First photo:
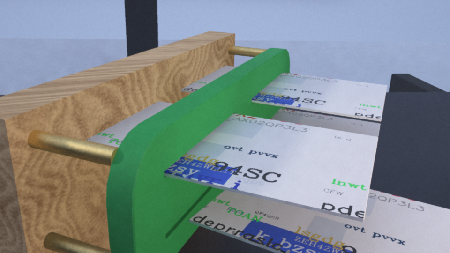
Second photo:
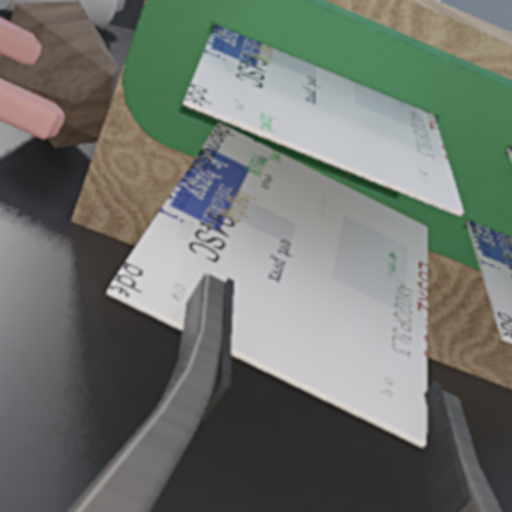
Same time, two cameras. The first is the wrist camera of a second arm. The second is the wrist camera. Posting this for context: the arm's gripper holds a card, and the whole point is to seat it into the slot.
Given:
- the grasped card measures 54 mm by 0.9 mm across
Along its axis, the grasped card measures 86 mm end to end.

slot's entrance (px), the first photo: [206, 193]
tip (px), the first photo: [229, 186]
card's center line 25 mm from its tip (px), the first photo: [296, 206]
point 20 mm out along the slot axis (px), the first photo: [261, 206]
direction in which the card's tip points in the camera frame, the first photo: [-0.88, -0.20, 0.43]
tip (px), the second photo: [323, 176]
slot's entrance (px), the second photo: [291, 153]
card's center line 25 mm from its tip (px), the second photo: [311, 217]
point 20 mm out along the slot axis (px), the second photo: [288, 187]
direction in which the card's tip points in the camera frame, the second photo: [0.16, -0.44, 0.89]
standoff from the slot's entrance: 5 mm
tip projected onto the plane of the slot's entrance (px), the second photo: [323, 168]
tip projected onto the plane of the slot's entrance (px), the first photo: [216, 183]

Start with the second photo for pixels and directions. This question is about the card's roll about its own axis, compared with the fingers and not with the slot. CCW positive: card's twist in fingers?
+6°

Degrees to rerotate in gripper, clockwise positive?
+6°

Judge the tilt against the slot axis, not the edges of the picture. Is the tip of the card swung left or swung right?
It's swung right.

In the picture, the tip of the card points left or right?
right

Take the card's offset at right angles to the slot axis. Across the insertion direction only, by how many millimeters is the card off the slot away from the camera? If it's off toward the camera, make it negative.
+3 mm

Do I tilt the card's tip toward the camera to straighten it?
Yes.

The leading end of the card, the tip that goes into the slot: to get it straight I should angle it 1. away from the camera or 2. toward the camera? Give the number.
2

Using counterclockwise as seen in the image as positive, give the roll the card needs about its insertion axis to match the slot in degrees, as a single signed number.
3

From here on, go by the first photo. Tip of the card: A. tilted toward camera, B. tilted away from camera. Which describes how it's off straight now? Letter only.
B
